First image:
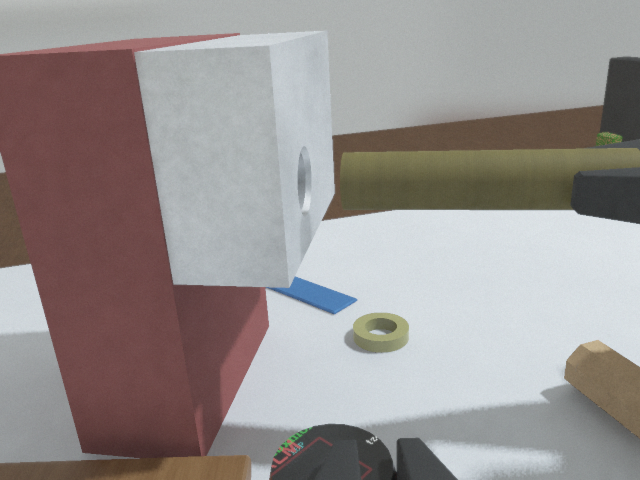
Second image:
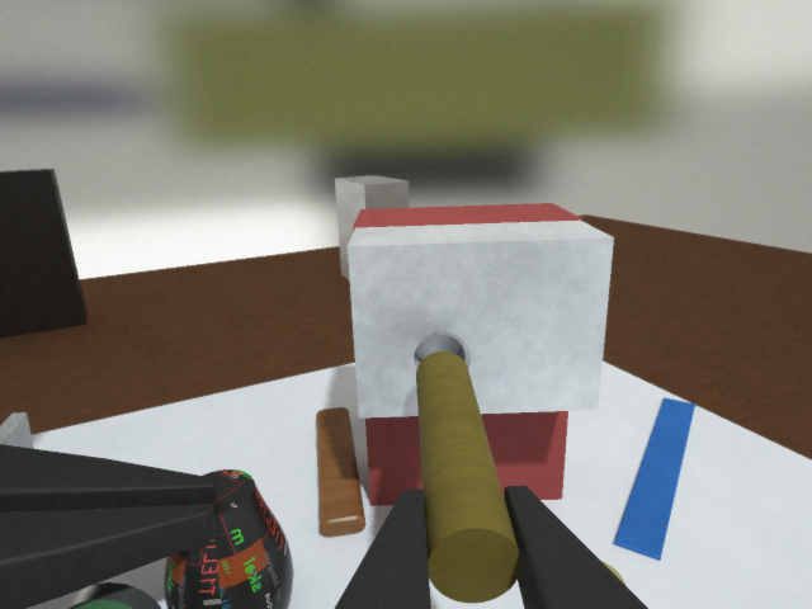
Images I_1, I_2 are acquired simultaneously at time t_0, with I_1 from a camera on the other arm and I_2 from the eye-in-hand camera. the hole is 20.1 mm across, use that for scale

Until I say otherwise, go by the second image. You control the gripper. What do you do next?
It's lined up and straight, so slide it straight in.
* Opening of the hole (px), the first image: (304, 181)
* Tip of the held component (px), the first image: (344, 181)
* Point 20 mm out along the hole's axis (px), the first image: (363, 181)
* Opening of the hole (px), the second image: (440, 360)
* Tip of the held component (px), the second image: (442, 375)
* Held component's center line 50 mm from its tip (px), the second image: (455, 456)
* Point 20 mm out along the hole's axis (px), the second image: (444, 384)
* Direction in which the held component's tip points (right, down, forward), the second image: [-0.01, -0.31, 0.95]
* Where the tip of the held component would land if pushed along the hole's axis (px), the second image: (439, 360)
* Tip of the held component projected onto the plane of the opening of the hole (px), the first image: (304, 181)
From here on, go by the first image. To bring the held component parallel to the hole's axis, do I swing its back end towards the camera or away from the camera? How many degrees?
0°
